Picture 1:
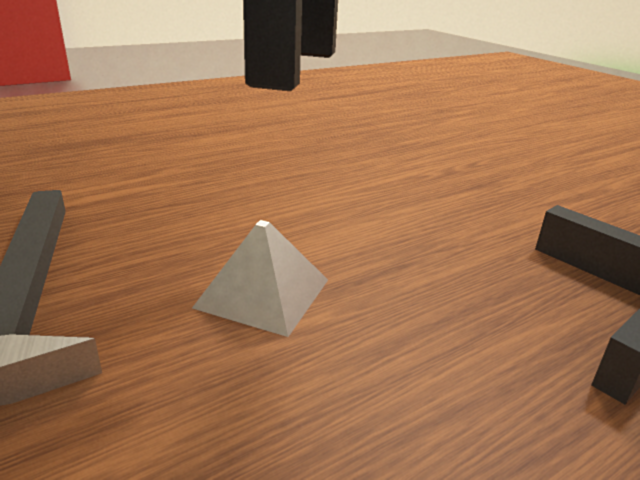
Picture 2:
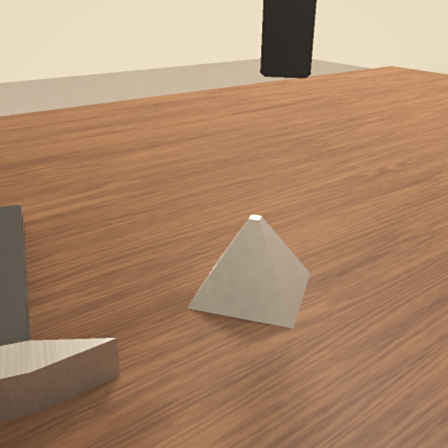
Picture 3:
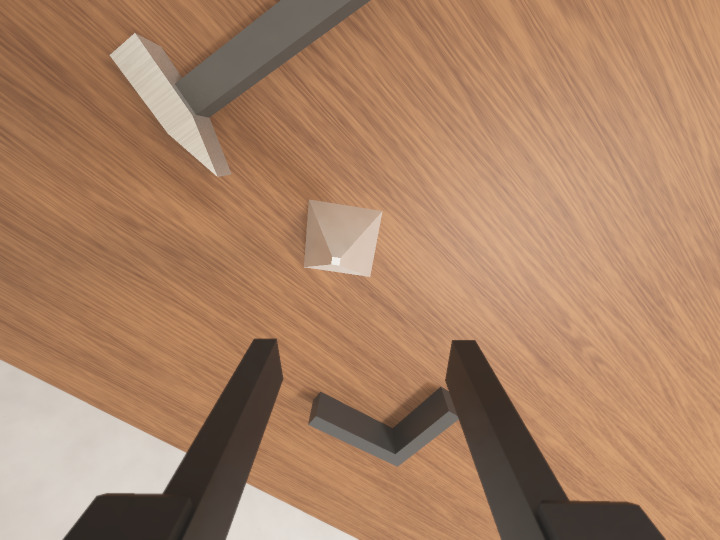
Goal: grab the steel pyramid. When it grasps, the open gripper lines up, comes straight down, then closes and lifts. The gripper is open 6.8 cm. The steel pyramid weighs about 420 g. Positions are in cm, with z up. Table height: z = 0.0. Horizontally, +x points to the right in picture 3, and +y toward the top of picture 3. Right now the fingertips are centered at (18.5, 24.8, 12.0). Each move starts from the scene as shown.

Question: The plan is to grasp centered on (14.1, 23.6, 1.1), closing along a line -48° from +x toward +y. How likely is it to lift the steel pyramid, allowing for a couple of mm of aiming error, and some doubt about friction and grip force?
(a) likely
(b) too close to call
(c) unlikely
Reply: c

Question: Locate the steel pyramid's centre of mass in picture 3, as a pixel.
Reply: (340, 245)

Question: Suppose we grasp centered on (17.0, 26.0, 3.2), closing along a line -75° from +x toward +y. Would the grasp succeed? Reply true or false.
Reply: false

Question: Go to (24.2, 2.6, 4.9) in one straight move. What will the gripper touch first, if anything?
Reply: Nothing
